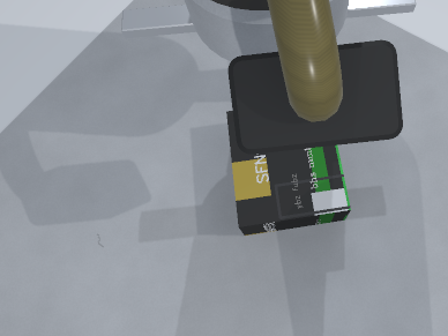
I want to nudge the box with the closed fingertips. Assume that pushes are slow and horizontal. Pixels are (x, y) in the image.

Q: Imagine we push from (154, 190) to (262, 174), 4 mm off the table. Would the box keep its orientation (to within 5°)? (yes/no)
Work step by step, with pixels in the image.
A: In the image, it goes mostly right.
The center of mass is at (286, 166). Projected to the push's height, it's at (286, 171).
The push's line passes through the center of mass.
Pushing right, through the center of mass, slides it with almost no turn.
Answer: yes
